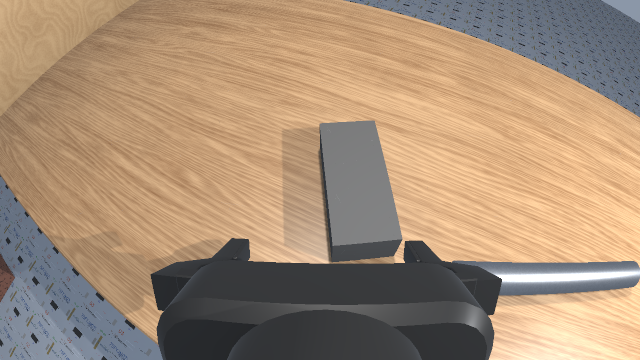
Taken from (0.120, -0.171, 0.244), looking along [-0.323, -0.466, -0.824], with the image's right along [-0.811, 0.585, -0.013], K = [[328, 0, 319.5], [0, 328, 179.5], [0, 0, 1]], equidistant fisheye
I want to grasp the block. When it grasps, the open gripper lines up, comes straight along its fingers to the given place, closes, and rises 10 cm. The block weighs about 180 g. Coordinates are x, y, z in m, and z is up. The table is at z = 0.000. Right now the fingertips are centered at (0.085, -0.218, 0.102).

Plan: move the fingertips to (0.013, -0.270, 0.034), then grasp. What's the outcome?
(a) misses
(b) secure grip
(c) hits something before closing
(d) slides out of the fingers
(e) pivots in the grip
b
